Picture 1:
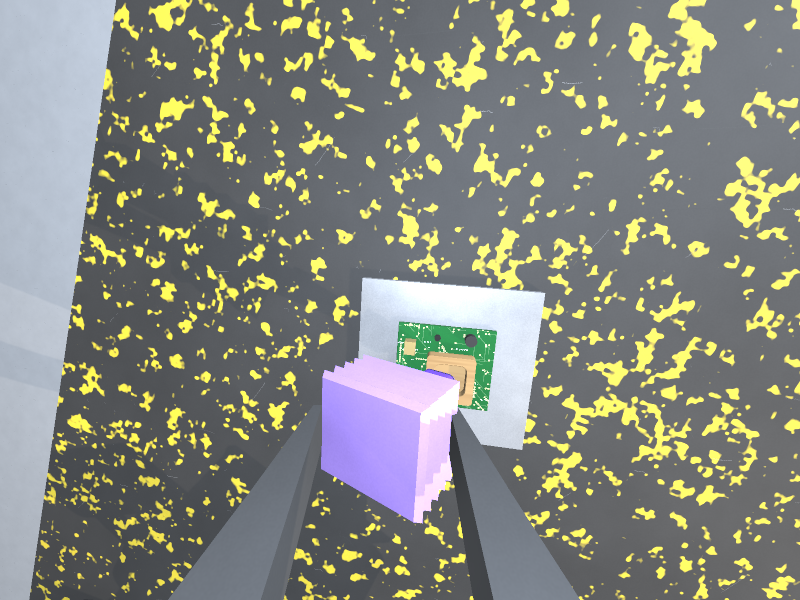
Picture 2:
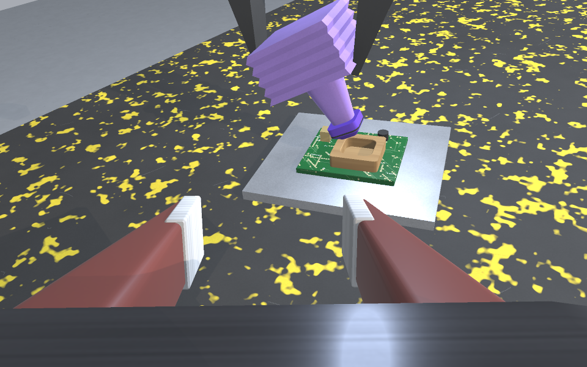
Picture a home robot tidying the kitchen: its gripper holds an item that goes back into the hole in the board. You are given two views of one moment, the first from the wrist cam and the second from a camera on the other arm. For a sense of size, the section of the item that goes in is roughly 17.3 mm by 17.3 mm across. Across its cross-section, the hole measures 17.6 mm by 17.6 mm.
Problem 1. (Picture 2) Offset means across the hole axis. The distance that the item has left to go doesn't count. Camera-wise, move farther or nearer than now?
Nearer
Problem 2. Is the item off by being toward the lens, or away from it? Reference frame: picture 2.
Away from the lens, 1.5 mm.
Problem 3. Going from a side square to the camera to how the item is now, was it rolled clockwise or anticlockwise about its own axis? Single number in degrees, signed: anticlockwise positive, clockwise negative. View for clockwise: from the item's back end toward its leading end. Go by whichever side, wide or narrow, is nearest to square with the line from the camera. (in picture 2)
-25.0
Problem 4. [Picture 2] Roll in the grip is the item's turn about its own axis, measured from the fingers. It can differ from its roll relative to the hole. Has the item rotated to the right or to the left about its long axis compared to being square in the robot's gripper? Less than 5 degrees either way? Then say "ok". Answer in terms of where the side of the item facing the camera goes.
ok
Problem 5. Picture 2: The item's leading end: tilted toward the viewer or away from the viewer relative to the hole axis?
Toward
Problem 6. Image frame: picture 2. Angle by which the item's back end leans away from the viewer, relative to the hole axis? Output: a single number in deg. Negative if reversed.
6.2
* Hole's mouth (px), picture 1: [449, 380]
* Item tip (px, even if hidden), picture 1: [441, 384]
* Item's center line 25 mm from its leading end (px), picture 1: [418, 402]
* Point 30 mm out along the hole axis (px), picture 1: [451, 407]
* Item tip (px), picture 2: [350, 133]
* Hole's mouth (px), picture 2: [358, 146]
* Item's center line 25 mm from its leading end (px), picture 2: [330, 94]
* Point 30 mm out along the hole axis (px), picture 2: [358, 97]
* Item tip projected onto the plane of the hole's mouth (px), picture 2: [350, 145]
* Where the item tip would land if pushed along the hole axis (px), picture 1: [441, 379]
